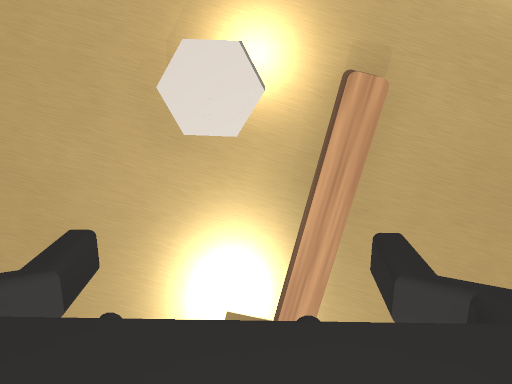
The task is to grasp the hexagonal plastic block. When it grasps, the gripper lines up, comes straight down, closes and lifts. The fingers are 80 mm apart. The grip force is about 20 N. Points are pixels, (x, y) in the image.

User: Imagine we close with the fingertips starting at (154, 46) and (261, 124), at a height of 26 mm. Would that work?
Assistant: Yes
